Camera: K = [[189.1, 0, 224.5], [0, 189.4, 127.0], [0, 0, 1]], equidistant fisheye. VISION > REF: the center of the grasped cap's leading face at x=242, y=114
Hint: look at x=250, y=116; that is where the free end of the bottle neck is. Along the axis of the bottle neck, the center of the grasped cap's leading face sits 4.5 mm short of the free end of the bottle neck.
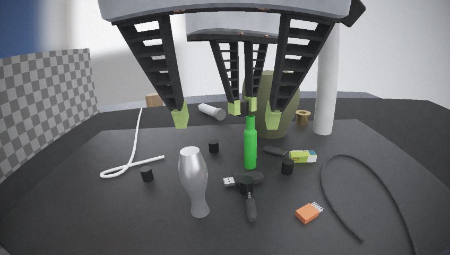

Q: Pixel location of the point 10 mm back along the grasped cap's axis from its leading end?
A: x=242, y=106
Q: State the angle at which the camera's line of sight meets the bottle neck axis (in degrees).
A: 71.3
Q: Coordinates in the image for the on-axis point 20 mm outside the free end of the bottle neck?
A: x=250, y=100
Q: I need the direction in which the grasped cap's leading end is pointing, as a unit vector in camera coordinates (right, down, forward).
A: [0.04, 0.93, 0.36]
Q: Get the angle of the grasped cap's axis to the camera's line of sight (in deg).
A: 72.5
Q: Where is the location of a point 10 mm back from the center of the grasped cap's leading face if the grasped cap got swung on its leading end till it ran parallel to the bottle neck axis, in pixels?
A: x=242, y=106
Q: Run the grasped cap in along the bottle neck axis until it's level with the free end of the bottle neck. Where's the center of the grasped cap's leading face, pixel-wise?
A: x=242, y=118
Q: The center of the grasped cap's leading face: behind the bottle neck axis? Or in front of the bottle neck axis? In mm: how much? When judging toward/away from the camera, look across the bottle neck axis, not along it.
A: Hard to tell from this view: probably between 10.0 mm in front and 6.0 mm behind. A closer look or another angle would help.
